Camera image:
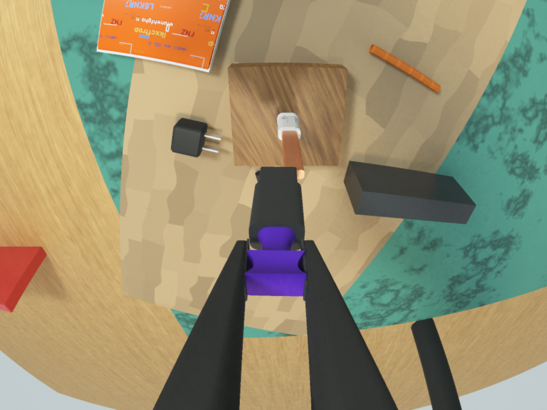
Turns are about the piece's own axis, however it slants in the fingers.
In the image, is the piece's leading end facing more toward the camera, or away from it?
away
